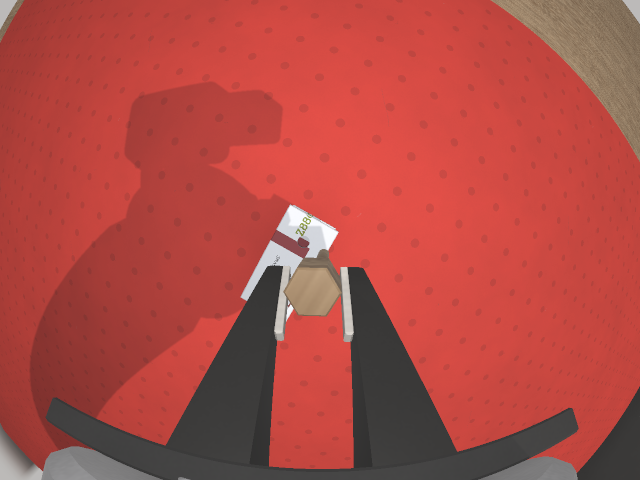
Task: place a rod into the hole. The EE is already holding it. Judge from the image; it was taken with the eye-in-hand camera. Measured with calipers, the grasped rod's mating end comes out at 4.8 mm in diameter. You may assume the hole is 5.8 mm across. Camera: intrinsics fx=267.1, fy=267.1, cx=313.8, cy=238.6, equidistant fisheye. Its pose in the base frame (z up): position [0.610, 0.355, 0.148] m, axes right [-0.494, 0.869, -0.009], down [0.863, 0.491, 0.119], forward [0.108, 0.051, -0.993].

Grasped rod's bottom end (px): [323, 254]
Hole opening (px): [303, 241]
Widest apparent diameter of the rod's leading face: 11 px
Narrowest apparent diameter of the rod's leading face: 11 px
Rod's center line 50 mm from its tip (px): [313, 288]
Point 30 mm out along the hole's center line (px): [299, 252]
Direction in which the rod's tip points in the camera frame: [0.09, -0.12, 0.99]
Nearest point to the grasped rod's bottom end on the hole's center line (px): [302, 244]
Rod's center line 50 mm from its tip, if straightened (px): [328, 288]
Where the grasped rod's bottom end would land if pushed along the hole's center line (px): [323, 250]

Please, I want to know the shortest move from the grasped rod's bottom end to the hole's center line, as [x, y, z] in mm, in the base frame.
[0.9, -10.1, 0.0]

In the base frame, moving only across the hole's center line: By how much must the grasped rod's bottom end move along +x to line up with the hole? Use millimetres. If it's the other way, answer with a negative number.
+1

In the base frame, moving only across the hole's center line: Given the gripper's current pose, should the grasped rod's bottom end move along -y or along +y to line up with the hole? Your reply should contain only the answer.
-y

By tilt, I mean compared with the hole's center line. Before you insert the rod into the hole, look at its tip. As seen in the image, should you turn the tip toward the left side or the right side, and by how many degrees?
The left side, 4.5 degrees

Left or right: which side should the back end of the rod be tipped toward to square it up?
Right

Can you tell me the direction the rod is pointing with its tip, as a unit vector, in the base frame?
[-0.04, 0.07, -1.00]

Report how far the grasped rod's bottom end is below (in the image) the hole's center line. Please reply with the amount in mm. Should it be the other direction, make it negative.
+4

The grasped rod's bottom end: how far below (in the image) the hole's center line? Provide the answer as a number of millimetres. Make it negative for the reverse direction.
+4
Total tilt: 4.5°
